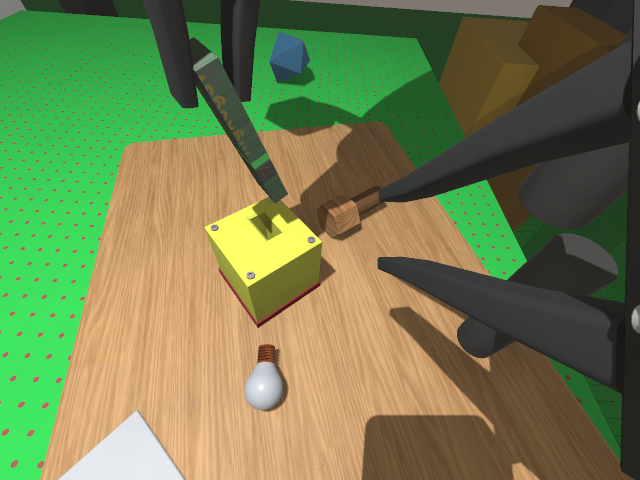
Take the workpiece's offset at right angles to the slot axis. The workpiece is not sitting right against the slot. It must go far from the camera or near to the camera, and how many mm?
Near to the camera, by 4.0 mm.
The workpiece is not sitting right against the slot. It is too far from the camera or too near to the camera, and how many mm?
Too far from the camera, by 4.0 mm.
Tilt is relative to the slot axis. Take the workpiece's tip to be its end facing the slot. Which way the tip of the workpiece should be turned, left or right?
It should be turned to the left.
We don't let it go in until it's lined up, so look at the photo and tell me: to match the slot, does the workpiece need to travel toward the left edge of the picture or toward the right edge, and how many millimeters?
Toward the left edge, 7.7 mm
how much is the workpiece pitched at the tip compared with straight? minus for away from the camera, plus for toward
-8.1°
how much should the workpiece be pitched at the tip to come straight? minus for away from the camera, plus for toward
+8.1°
